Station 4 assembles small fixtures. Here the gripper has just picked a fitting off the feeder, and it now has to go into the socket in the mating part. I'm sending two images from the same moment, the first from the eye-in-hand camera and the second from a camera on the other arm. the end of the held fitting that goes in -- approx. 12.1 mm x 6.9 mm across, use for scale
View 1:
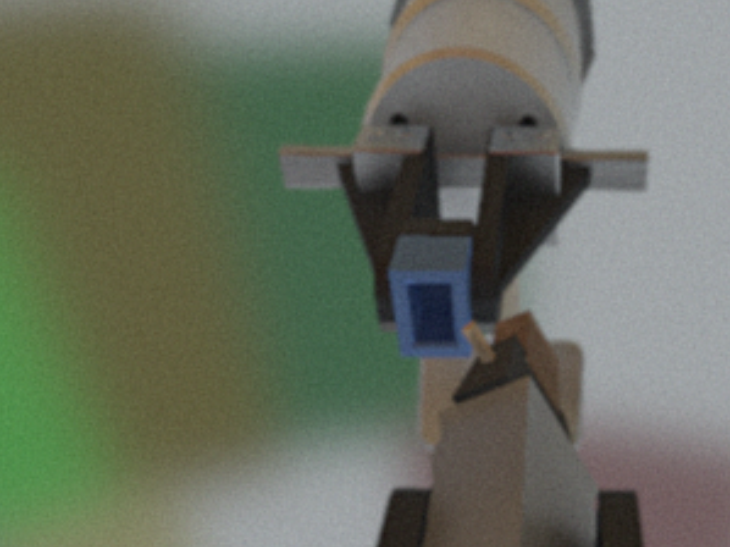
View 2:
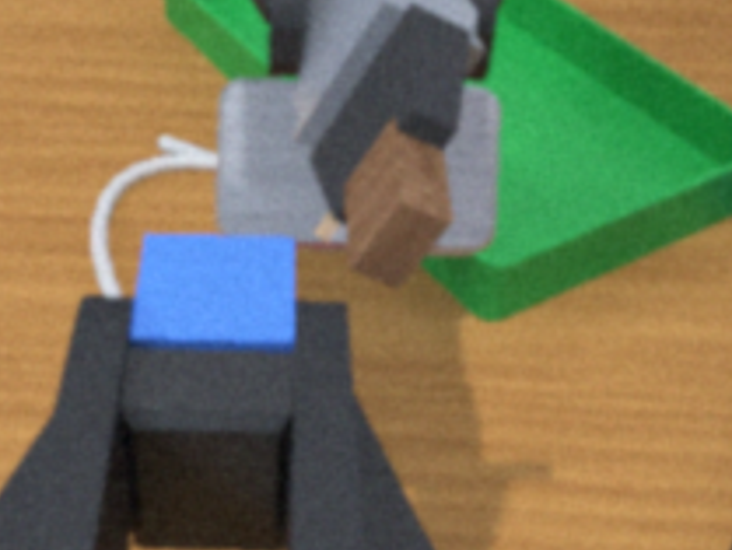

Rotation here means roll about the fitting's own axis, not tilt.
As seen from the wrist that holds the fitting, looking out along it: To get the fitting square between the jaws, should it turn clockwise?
Yes
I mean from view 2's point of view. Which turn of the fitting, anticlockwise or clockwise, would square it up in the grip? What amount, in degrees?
Anticlockwise, 26 degrees
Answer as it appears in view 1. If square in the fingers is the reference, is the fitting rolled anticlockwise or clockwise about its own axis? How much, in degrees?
Anticlockwise, 26 degrees
